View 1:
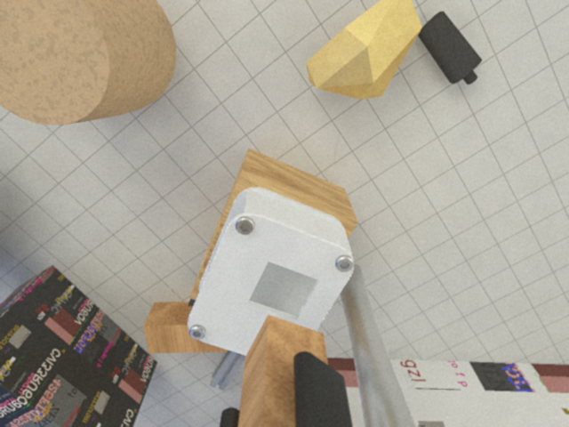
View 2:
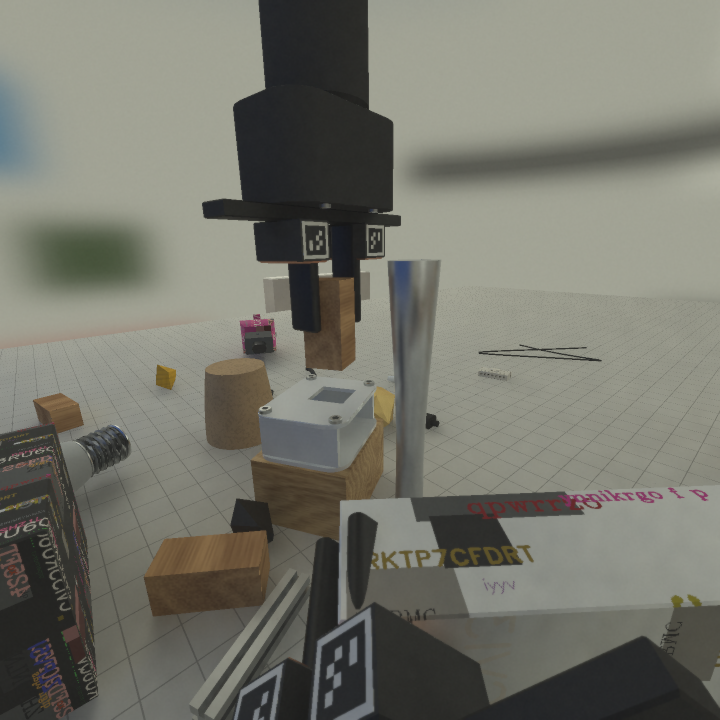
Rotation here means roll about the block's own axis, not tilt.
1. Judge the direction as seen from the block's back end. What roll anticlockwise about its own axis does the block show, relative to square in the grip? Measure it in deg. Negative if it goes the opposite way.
19.5

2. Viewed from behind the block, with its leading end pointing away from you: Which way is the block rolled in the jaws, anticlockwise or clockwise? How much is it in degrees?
19.5° anticlockwise

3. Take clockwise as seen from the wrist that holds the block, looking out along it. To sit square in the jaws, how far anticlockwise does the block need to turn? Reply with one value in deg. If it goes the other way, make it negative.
-19.5

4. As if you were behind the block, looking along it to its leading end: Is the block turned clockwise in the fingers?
no
